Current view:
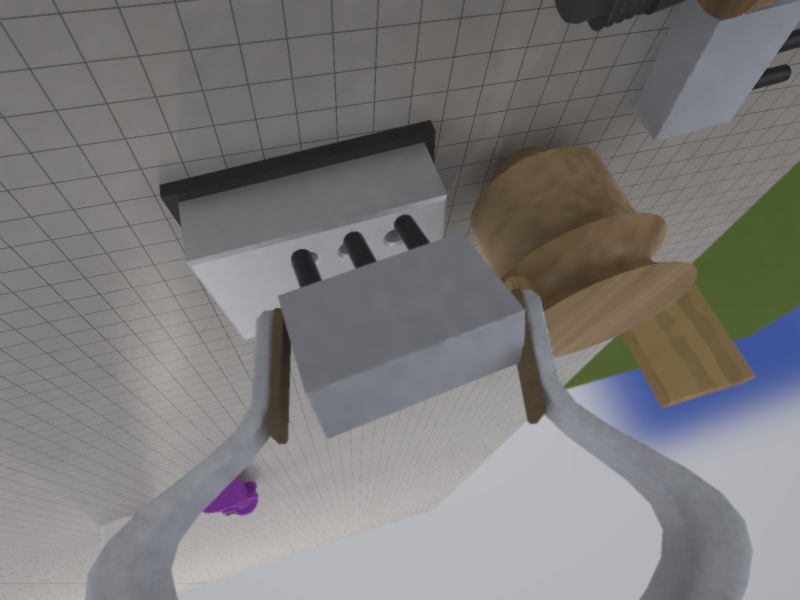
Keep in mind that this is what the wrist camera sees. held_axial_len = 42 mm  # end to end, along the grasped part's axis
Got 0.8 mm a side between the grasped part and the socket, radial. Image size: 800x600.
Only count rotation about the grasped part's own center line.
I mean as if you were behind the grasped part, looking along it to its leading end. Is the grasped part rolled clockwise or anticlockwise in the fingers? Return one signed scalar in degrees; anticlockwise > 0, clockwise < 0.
5

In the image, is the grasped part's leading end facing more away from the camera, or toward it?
away

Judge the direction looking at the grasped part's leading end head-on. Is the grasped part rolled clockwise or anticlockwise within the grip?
clockwise

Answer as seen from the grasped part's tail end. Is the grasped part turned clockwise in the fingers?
no
